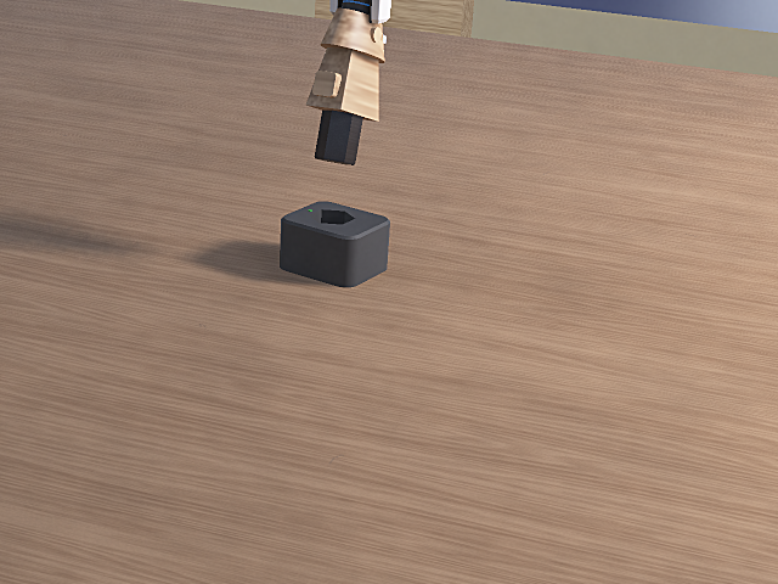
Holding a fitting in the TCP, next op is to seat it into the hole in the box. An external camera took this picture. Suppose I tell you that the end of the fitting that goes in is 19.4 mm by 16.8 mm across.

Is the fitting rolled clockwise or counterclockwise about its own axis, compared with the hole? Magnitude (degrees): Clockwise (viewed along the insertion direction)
0°
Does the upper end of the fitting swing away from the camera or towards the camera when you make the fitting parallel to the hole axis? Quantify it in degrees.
20° towards
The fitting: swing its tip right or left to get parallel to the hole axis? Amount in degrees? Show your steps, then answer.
Tip at [334, 162]
50 mm back along its center line: [352, 55]
If it were straight, that would be at [340, 56]
The difference has a component of 12.9 px right
At about 2.18 px/mm, that's 12.9 / 2.18 = 5.9 mm
Its upper end leans asin(5.9 / 50) = 7° that way, so its tip points left
Answer: 7° right
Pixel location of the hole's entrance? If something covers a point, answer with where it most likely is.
[331, 216]
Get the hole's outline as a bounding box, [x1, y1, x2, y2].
[309, 209, 354, 224]
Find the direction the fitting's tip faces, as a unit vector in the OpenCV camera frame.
[-0.17, 0.98, 0.04]
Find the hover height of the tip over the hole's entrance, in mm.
28.0
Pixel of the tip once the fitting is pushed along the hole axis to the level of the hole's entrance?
[331, 218]
